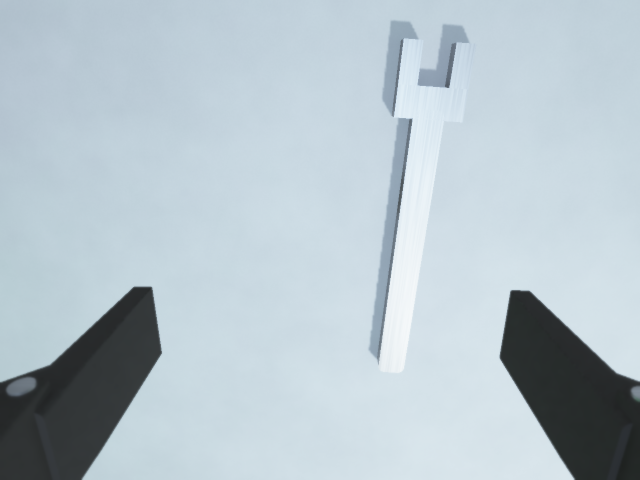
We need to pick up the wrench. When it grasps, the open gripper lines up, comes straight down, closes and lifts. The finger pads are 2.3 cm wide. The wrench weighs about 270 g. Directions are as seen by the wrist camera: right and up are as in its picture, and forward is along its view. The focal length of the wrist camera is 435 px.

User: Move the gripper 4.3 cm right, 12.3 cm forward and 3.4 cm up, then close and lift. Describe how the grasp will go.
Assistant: It's held firmly, and lifts cleanly.

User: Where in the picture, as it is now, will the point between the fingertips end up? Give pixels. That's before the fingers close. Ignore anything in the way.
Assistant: [400, 223]

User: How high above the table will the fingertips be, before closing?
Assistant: 0.5 cm

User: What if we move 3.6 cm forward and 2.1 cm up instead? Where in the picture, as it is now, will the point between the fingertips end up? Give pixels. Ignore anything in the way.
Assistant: [327, 249]

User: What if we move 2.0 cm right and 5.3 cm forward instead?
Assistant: [375, 298]

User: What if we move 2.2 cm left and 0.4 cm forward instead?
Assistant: [255, 320]

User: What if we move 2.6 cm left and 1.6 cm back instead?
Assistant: [231, 335]
